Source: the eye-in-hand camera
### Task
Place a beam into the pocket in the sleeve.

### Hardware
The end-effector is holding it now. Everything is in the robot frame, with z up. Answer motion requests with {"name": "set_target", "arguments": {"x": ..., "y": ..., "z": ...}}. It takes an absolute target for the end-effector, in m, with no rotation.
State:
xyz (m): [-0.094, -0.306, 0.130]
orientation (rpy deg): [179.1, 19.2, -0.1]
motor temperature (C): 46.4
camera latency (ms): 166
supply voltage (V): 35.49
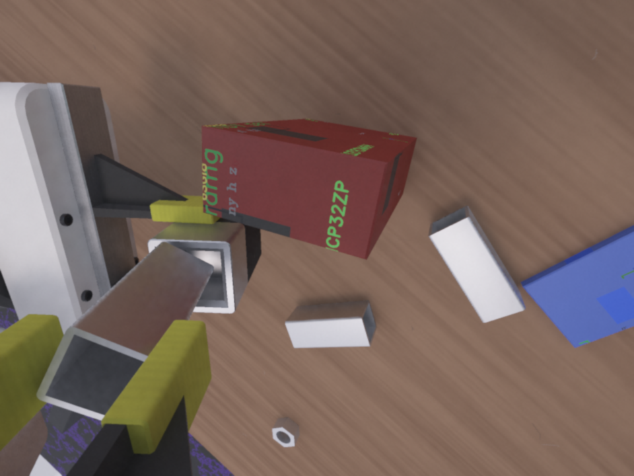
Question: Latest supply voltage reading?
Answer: 35.49 V
